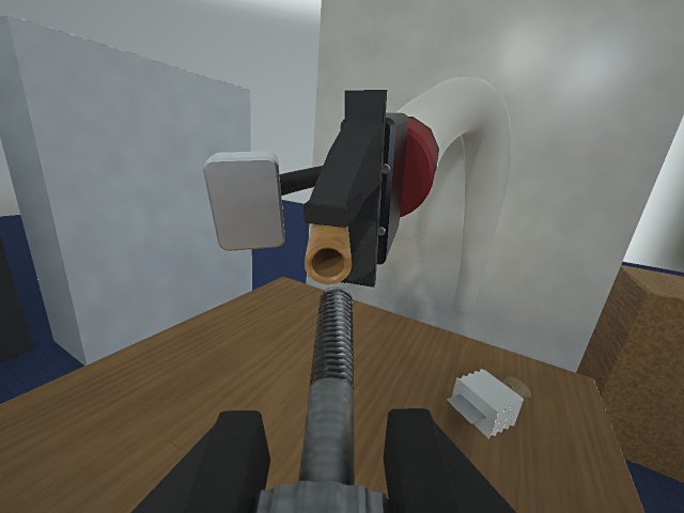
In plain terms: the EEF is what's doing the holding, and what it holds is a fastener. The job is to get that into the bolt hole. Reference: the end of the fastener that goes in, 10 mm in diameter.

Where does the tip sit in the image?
(336, 298)

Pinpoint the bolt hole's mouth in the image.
(328, 264)

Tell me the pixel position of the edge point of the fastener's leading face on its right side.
(352, 299)

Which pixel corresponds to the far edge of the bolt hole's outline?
(327, 278)

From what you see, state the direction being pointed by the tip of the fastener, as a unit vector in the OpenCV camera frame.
[0.03, -0.57, 0.82]

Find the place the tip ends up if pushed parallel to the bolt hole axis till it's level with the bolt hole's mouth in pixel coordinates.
(336, 277)

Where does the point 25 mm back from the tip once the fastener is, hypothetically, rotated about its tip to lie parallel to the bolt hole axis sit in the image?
(336, 363)

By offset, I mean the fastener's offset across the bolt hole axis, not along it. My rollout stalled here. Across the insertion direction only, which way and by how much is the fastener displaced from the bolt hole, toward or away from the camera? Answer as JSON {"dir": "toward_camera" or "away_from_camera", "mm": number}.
{"dir": "away_from_camera", "mm": 5}

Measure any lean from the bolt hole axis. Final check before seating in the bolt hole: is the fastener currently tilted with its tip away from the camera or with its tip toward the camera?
It is tilted with its tip 7° toward the camera.

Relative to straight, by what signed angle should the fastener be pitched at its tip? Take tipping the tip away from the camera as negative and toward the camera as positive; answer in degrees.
-7°

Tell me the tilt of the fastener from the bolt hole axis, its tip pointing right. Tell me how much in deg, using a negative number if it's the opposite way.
2

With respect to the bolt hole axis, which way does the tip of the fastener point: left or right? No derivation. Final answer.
right

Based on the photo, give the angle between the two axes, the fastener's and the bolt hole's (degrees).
7

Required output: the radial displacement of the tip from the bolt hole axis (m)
0.005
